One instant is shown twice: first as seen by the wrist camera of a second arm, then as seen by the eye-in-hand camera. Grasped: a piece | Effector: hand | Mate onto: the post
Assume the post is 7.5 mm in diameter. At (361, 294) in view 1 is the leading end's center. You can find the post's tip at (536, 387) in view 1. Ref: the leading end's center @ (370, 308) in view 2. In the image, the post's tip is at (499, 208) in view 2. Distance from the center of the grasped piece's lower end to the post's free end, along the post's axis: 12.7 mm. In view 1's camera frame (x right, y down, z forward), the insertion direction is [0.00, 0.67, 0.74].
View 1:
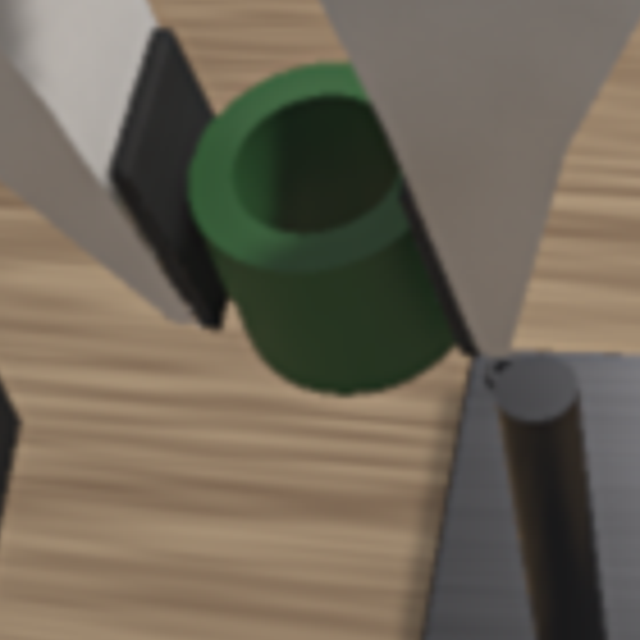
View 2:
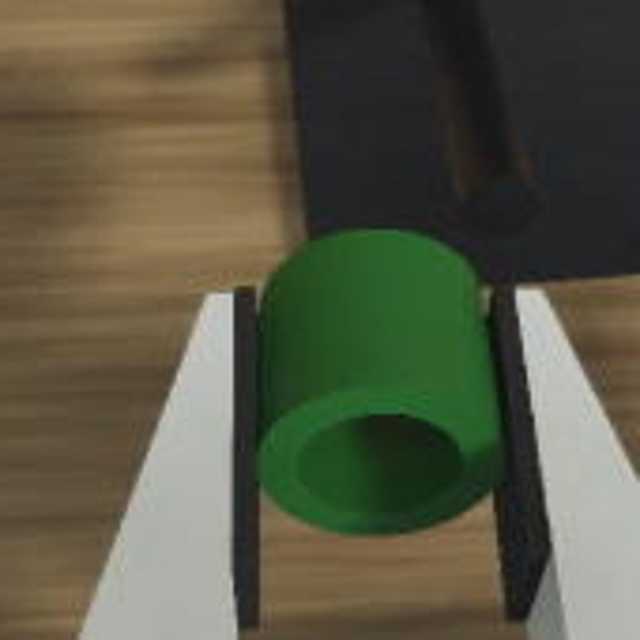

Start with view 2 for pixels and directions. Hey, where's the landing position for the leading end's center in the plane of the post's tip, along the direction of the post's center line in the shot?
(363, 230)
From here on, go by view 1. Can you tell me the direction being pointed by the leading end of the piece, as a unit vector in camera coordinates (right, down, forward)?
[0.02, 0.55, 0.83]
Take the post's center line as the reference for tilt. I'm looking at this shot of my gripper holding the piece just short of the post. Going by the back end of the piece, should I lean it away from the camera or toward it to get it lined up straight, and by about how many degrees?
Away from the camera, 8°
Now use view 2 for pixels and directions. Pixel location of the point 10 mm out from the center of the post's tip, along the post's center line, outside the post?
(514, 268)
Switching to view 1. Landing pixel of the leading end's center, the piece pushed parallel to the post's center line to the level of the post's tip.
(383, 392)
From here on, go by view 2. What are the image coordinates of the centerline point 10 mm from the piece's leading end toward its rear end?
(375, 392)
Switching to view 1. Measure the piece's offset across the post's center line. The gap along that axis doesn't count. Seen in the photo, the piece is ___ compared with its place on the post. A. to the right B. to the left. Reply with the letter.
B
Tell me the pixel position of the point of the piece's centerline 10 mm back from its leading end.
(337, 223)
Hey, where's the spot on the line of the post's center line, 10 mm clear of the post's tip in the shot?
(526, 310)
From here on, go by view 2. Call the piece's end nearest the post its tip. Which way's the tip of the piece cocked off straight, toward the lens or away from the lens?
Toward
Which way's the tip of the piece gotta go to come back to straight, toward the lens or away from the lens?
Away
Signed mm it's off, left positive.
14 mm
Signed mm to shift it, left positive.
-14 mm
